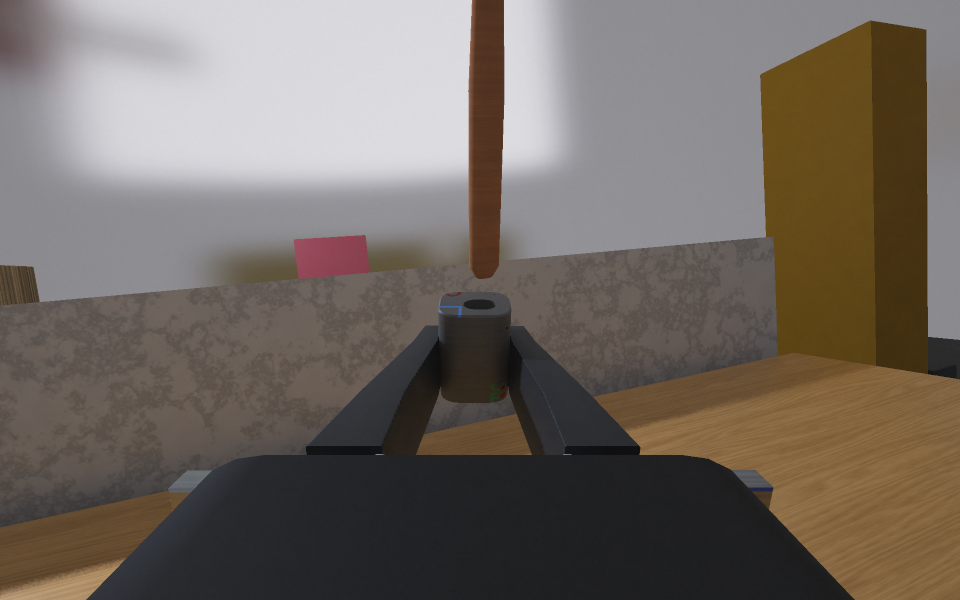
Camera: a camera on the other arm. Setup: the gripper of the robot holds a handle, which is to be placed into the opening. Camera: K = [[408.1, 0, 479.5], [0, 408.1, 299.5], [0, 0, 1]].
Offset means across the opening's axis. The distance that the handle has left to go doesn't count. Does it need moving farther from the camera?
No.
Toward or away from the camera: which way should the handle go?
Toward the camera
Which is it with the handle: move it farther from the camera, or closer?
Move it closer to the camera, 3.0 mm.
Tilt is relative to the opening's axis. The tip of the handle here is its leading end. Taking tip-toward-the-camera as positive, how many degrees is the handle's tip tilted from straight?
-5 degrees
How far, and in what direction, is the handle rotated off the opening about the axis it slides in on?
23 degrees counterclockwise
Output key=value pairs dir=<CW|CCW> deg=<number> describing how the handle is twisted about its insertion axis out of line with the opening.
dir=CCW deg=23
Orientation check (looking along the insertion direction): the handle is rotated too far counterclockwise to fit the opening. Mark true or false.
True
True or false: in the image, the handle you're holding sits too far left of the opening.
False
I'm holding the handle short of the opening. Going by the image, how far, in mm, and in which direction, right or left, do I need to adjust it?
1.3 mm, left
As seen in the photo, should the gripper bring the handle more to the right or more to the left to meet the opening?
It should bring it more to the left.
